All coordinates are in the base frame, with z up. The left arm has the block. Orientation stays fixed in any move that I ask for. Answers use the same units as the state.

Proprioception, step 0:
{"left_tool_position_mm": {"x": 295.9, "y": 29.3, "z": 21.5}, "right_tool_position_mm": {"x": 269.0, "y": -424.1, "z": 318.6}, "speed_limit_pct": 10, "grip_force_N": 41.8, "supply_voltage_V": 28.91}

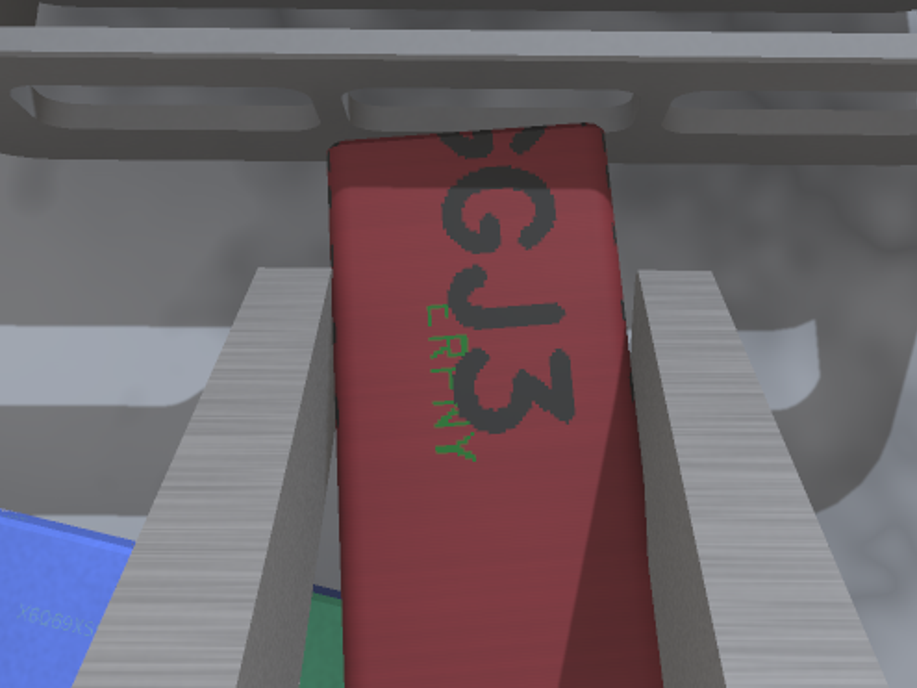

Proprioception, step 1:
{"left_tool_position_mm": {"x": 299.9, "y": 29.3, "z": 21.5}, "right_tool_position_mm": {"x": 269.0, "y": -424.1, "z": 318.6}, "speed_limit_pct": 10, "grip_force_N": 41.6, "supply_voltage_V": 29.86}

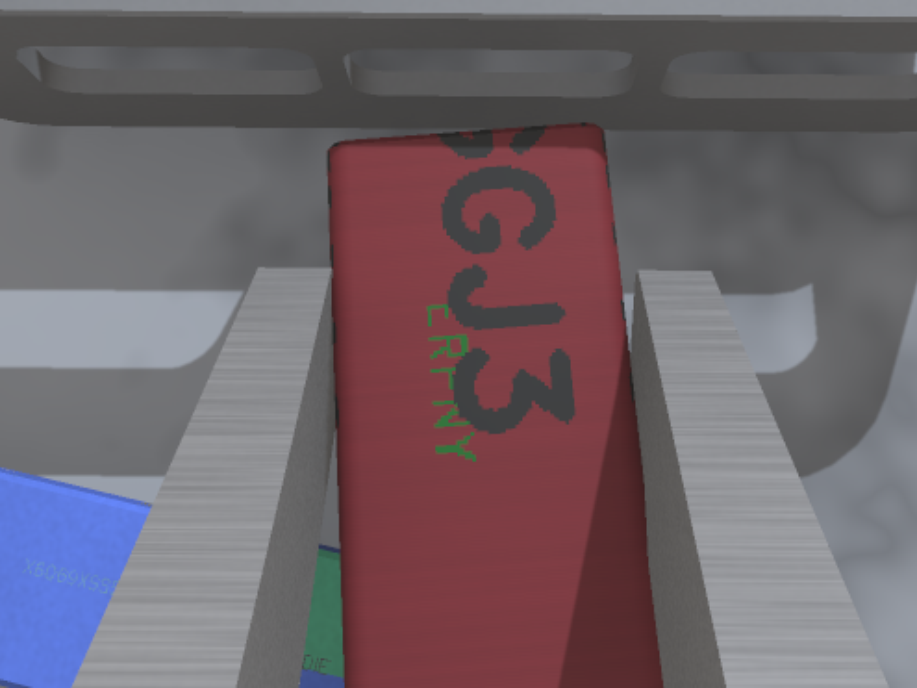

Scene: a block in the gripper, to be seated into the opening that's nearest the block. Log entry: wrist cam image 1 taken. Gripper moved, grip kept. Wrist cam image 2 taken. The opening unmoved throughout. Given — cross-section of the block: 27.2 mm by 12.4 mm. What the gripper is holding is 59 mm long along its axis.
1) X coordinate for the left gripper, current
299.9 mm
